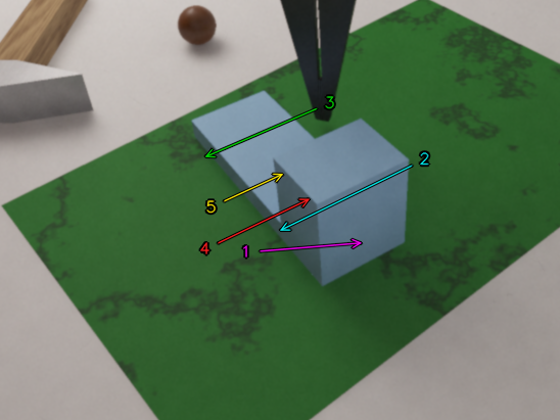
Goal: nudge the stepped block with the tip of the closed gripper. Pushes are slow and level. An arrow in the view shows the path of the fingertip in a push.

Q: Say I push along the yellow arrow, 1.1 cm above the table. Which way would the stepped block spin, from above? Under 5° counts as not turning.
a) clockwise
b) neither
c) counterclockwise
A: a
